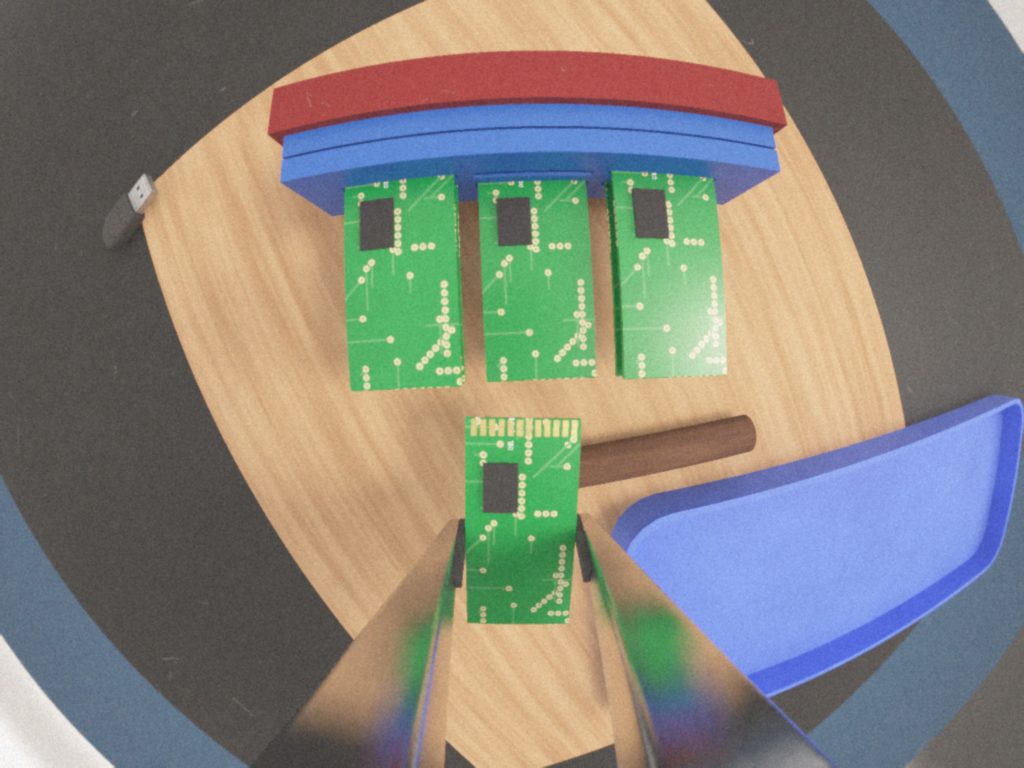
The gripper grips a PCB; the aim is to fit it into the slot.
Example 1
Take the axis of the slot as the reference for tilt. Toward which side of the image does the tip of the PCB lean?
Right

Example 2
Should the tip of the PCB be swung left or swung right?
It should be swung left.

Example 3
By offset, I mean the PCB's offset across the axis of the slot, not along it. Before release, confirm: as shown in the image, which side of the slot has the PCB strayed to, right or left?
Left

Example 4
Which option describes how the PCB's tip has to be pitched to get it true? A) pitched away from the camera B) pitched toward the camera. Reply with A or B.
B

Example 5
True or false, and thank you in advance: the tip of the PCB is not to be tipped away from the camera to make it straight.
True

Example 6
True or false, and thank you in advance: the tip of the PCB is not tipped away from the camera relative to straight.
False
